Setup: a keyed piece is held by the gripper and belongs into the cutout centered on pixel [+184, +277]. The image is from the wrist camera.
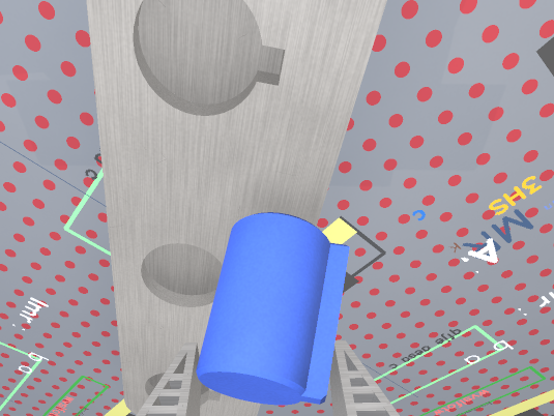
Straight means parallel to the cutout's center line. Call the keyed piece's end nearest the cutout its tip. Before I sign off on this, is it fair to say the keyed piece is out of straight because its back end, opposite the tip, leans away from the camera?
Yes
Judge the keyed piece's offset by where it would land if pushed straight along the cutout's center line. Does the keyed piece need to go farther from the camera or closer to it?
Farther from the camera, by 30.0 mm.
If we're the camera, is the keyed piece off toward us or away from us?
toward us
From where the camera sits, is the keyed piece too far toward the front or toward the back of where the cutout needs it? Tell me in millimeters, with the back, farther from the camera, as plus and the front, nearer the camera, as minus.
-30.0 mm
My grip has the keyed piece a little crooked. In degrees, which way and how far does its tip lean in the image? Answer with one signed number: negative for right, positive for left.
-6°
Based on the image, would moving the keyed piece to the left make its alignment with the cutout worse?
No
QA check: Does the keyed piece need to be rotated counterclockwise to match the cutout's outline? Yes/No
No
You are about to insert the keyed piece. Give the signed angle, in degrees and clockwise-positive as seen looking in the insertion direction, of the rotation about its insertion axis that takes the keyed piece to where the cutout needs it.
+10°
